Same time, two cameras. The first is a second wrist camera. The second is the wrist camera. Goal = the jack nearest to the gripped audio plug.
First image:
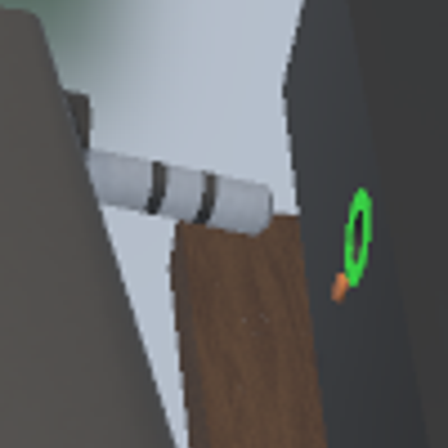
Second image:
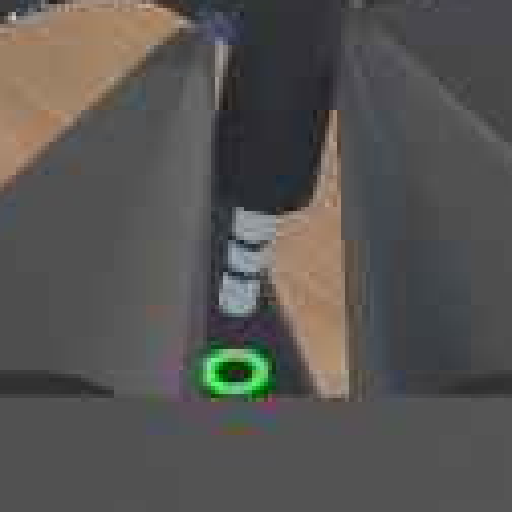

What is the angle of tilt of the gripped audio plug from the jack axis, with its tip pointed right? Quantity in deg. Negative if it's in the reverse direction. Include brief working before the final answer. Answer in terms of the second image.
Tip at (236, 307)
30 mm back along its center line: (290, 29)
If it were straight, that would be at (233, 24)
The difference has a component of 56.4 px right
At about 11.14 px/mm, that's 56.4 / 11.14 = 5.1 mm
Its back end leans asin(5.1 / 30) = 10° that way, so its tip points left
So: -10

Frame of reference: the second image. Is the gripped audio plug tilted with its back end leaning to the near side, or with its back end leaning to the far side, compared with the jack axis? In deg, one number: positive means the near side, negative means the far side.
1

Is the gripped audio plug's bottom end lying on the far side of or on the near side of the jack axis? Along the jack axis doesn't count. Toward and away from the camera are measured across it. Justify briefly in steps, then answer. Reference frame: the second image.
The second image: tip at (236, 307), jack at (234, 371)
The first image: tip at (267, 211), jack at (357, 237)
Let g be the gap along the axis, d the offset away from the second image's camera, and s the offset to the right in the second image
s ≈ 0.2 mm
In the second image it looks 5.7 mm out along the axis: 0.79 g + 0.62 d = 5.7
In the first image it looks -1.1 mm across the axis (down is positive): -0.79 d - 0.61 s = -1.1
Solving: g = 6.2 mm, d = 1.2 mm
So: far side
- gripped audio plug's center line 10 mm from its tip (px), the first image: (126, 182)
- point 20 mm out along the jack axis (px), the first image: (64, 207)
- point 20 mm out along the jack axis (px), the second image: (233, 190)
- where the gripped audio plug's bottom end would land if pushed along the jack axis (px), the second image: (236, 362)
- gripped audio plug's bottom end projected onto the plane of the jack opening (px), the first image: (357, 220)

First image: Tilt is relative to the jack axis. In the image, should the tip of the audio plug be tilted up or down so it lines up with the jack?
up

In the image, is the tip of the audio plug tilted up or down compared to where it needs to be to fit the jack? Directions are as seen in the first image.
down
